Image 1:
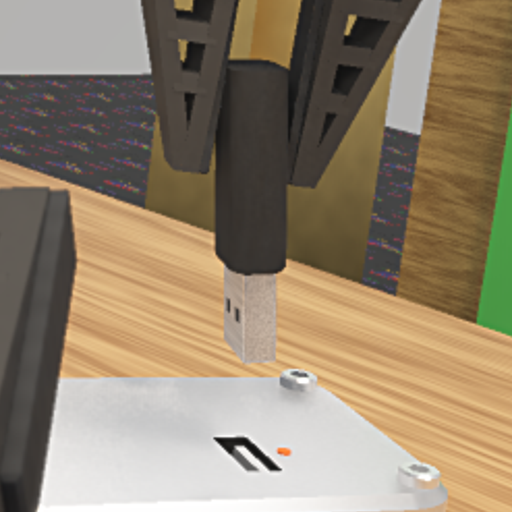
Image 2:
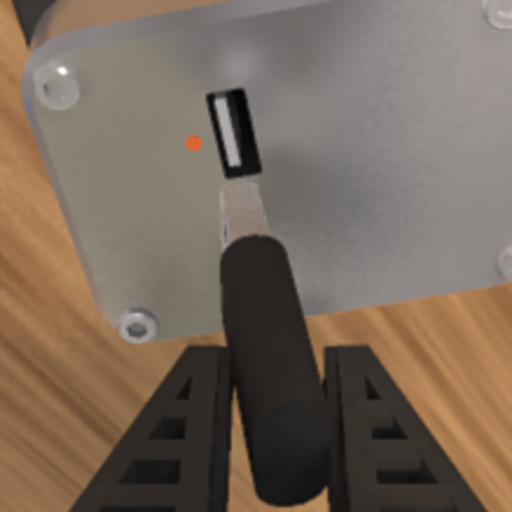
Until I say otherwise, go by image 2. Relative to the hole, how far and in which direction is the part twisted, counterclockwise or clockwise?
It's twisted 10° clockwise.
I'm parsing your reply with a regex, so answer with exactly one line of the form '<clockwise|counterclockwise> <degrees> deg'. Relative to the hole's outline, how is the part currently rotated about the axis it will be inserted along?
clockwise 10 deg
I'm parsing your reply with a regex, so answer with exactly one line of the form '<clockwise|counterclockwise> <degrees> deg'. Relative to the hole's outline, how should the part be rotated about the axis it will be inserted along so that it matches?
counterclockwise 10 deg
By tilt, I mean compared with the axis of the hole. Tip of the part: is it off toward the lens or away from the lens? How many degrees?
Toward the lens, 3°
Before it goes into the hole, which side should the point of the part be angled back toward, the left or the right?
It should be angled back toward the right.
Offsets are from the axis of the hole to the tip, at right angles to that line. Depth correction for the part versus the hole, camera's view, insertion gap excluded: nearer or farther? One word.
nearer
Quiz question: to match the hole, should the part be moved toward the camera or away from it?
Toward it
